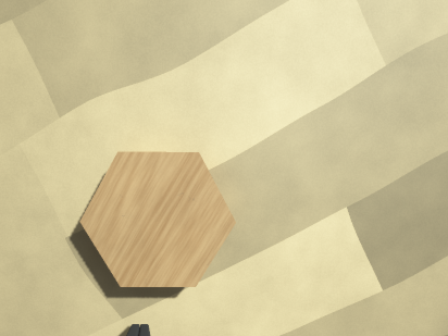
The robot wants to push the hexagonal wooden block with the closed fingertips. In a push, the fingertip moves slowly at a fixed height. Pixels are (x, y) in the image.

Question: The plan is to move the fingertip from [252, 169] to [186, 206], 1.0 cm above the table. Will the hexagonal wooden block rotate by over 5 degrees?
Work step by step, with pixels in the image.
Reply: In the image, it goes mostly left.
The center of mass is at [158, 220].
The push's line passes through the center of mass.
Pushing left, through the center of mass, slides it with almost no turn.
Answer: No
